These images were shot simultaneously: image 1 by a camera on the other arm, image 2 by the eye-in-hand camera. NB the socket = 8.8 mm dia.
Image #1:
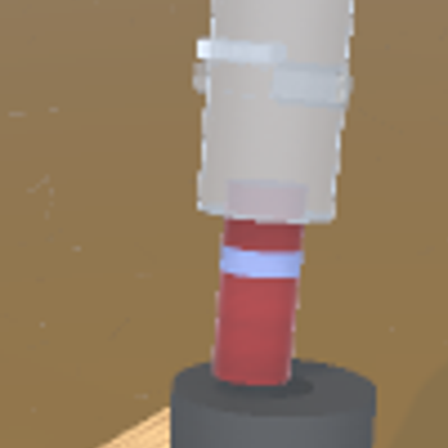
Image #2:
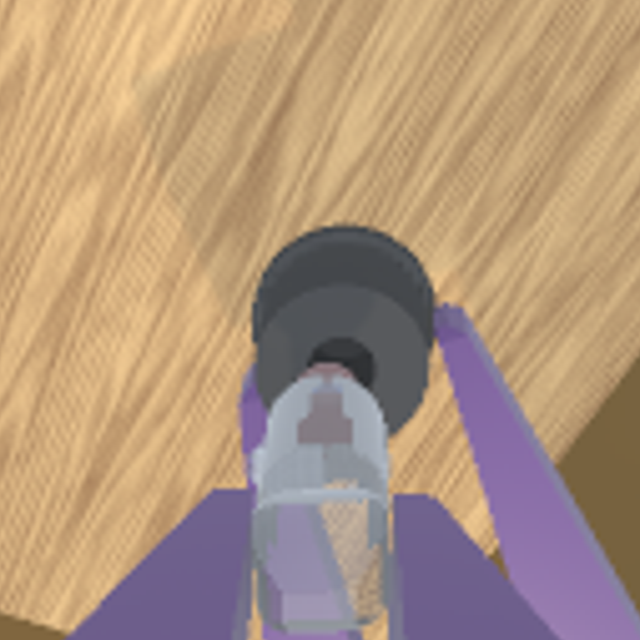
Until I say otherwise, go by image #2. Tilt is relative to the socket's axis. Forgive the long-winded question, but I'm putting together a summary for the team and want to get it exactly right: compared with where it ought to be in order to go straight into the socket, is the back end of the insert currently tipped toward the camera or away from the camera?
Toward
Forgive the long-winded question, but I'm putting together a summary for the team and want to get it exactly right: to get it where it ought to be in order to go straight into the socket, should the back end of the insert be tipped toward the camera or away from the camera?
Away
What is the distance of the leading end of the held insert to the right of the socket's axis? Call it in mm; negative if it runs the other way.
-1.7
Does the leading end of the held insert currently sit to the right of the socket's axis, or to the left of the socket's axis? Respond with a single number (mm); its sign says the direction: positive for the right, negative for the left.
-1.7
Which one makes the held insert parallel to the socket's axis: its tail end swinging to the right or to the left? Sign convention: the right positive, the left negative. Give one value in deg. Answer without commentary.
-1
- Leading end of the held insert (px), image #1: (250, 376)
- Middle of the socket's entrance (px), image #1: (274, 385)
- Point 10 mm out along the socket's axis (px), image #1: (278, 295)
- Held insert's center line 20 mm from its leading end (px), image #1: (267, 187)
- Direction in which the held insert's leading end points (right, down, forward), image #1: [-0.07, 0.93, 0.35]
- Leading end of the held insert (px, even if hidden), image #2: (327, 394)
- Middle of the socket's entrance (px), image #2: (341, 370)
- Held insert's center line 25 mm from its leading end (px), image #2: (325, 450)
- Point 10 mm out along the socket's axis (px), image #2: (340, 397)
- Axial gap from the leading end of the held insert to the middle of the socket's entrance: 1.5 mm
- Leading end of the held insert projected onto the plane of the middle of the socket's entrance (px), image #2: (327, 390)
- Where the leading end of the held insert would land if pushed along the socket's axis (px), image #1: (250, 390)
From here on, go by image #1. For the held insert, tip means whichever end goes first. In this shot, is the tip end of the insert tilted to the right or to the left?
It's tilted to the left.
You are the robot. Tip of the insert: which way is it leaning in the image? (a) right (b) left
b
